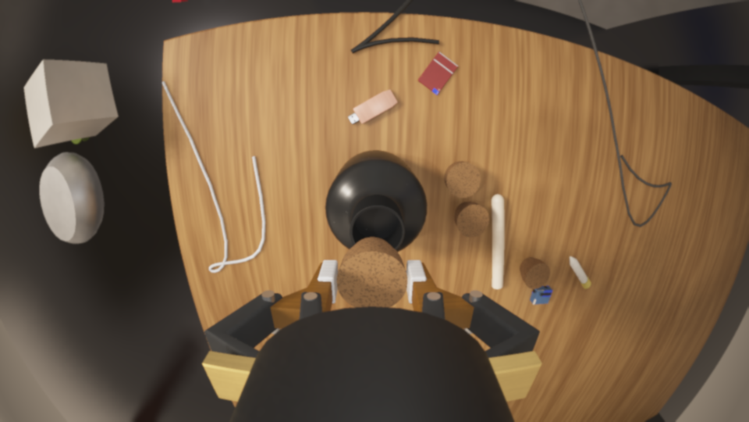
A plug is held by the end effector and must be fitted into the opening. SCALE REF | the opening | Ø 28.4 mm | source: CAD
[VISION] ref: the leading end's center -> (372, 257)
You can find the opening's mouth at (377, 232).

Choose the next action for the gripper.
Shift the plug 2.8 mm right and 1.7 mm closer to the camera. Then push it straight in.
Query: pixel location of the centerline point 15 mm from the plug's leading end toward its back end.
(372, 273)
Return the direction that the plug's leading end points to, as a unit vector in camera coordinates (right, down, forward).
[0.01, -0.33, 0.94]
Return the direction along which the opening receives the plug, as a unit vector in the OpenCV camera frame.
[0.00, -0.30, 0.95]
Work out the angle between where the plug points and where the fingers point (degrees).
1
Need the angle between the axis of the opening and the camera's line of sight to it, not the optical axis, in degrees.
22
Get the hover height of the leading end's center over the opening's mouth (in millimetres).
27.8
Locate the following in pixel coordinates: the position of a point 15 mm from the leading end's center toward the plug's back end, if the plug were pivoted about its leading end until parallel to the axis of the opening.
(372, 272)
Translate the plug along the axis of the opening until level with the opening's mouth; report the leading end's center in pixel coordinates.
(372, 235)
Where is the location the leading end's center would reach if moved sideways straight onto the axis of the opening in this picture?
(378, 253)
